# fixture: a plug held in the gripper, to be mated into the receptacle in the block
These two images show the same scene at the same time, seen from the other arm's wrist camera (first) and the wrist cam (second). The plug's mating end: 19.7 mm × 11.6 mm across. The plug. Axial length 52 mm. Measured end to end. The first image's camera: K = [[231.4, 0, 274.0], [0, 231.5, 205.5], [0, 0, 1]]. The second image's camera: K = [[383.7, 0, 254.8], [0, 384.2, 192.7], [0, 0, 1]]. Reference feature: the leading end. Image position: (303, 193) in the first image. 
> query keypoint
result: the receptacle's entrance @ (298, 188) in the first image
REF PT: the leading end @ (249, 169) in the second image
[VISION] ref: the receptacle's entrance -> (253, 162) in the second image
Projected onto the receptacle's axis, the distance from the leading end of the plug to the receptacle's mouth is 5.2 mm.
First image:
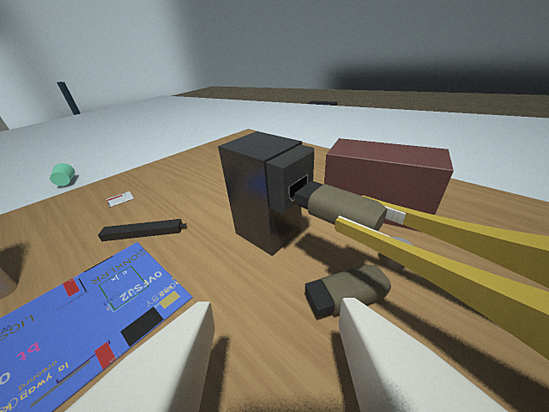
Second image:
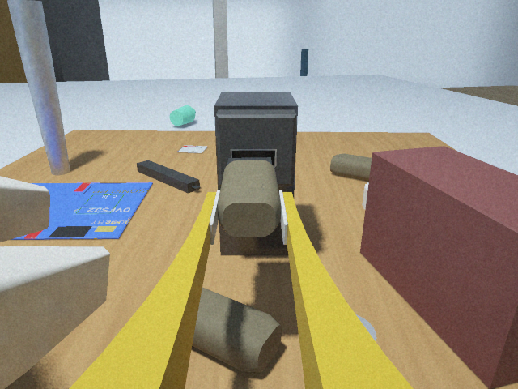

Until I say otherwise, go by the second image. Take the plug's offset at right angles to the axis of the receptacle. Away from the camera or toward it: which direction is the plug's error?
Away from the camera.
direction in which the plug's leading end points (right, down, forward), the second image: [-0.01, -0.39, 0.92]
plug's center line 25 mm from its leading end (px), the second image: (249, 190)
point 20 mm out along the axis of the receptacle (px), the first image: (323, 197)

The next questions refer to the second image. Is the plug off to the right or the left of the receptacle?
It's off to the left.

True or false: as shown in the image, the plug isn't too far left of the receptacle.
False
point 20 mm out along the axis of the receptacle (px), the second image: (253, 177)
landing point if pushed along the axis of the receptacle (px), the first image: (297, 191)
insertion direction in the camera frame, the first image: [-0.75, -0.34, 0.57]
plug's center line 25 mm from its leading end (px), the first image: (336, 206)
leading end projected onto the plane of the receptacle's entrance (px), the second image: (250, 165)
